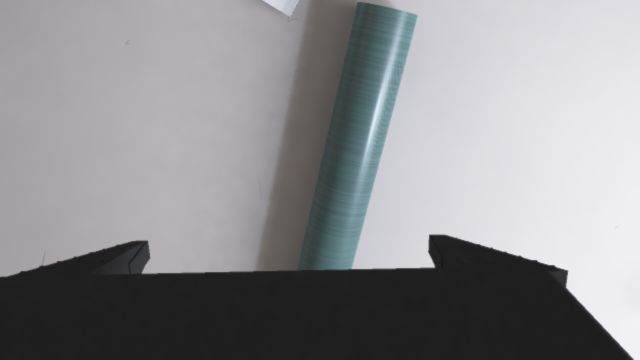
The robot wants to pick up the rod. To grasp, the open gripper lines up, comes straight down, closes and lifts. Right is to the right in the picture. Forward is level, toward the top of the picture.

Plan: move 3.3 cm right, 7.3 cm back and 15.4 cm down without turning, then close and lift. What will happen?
It's held firmly, and lifts cleanly.

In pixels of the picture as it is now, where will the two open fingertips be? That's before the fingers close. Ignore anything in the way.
(286, 252) and (422, 250)
